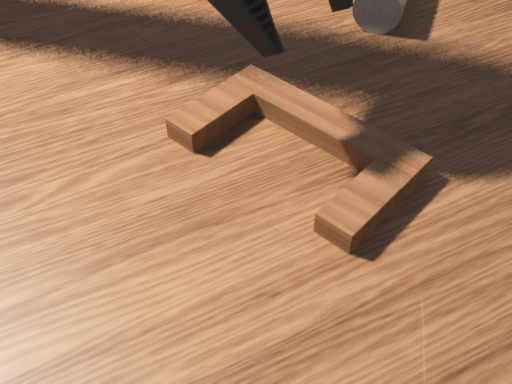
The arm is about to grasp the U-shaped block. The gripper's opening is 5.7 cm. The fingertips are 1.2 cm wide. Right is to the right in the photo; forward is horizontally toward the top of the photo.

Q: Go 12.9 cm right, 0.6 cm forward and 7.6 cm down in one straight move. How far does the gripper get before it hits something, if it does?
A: About 12.8 cm
